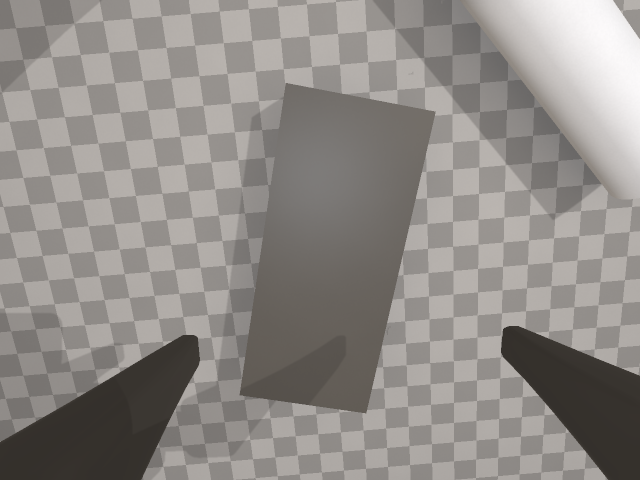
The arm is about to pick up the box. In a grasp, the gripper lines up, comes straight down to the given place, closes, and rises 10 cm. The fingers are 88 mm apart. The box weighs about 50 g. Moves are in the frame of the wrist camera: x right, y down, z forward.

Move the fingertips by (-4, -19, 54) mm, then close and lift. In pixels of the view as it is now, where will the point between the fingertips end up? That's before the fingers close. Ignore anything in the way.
(332, 265)

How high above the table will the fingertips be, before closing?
25 mm

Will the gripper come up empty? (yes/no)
yes

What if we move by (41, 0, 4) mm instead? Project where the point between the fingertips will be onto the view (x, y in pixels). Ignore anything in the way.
(484, 340)
